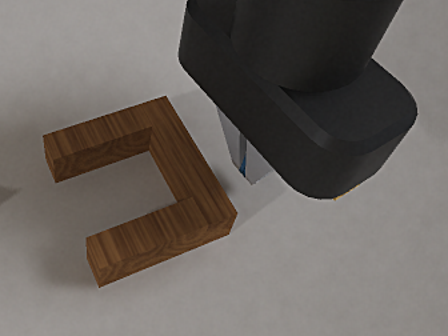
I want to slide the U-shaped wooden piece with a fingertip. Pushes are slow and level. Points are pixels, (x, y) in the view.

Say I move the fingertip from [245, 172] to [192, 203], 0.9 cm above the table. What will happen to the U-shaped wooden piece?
It slides, and turns clockwise by about 10° (seen from above).
